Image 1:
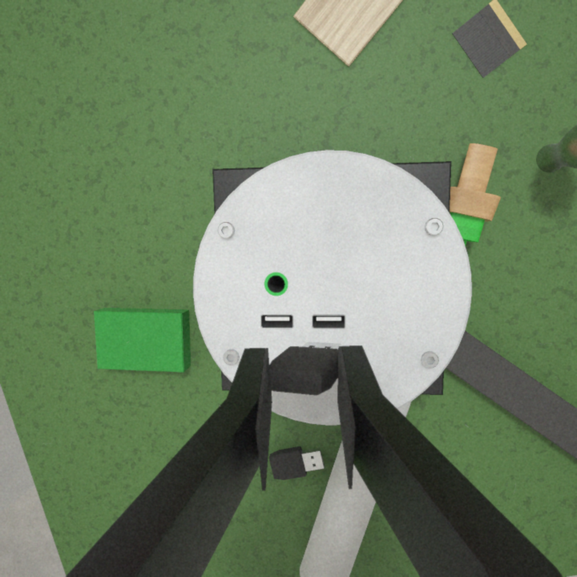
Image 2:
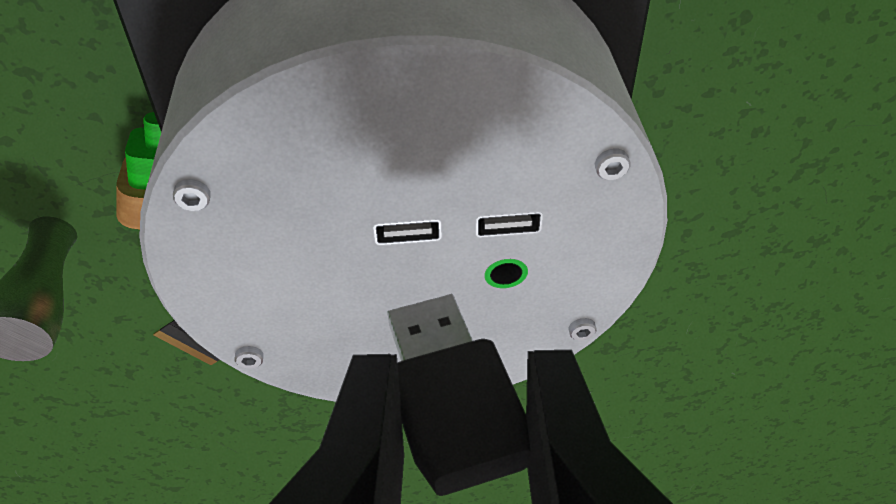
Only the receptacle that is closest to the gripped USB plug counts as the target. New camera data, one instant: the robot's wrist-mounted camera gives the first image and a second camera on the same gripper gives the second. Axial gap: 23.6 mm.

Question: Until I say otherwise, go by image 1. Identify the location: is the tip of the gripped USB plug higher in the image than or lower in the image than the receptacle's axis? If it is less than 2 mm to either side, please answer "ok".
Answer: lower
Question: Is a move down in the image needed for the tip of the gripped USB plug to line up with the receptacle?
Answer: no
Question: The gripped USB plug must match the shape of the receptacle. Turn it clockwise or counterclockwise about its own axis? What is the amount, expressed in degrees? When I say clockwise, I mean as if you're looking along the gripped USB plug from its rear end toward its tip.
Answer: clockwise, 1°
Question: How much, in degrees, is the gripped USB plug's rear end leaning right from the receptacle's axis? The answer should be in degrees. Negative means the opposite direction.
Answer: -13
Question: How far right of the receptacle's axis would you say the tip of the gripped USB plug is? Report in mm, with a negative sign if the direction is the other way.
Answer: -1.2
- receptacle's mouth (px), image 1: [328, 321]
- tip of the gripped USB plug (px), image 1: [324, 348]
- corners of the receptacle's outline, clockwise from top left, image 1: [312, 315], [345, 315], [344, 328], [312, 328]
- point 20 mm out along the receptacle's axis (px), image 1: [327, 333]
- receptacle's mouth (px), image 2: [407, 232]
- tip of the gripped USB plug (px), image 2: [420, 309]
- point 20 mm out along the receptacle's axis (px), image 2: [413, 309]
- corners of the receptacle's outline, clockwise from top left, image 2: [375, 225], [438, 220], [439, 239], [377, 243]
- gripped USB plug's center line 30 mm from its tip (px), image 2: [477, 457]
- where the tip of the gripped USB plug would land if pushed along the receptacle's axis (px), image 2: [412, 216]
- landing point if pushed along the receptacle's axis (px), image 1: [325, 332]
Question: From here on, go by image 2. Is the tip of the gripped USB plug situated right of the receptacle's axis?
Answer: yes
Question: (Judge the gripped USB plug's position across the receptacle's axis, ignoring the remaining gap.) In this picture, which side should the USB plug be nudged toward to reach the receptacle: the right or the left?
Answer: It should be nudged toward the left.
